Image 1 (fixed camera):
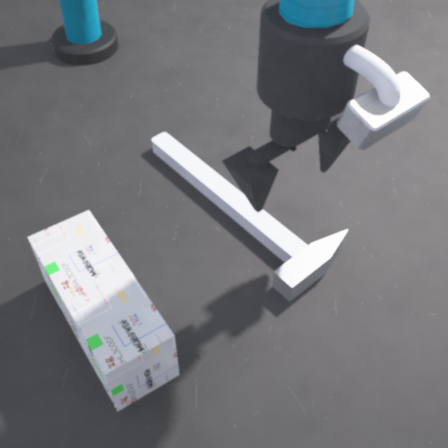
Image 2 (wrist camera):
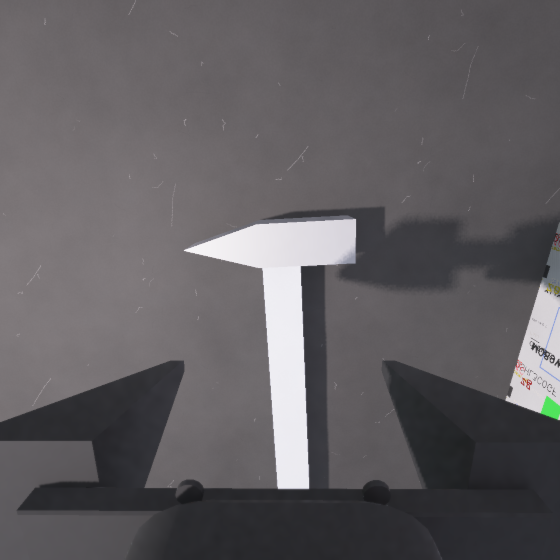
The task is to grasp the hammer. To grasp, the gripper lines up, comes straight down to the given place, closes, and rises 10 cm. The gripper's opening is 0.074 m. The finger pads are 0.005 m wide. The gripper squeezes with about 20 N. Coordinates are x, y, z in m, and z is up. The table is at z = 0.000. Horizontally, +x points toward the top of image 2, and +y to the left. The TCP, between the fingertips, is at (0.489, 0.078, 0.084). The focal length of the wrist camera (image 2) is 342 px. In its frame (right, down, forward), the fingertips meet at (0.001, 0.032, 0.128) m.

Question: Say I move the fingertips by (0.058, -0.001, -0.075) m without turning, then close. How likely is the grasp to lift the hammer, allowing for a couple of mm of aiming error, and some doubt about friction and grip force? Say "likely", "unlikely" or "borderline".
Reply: unlikely

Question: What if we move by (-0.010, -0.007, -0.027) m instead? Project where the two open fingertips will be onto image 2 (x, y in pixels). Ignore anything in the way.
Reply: (217, 354) and (379, 355)

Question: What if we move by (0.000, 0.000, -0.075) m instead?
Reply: (219, 300) and (346, 300)
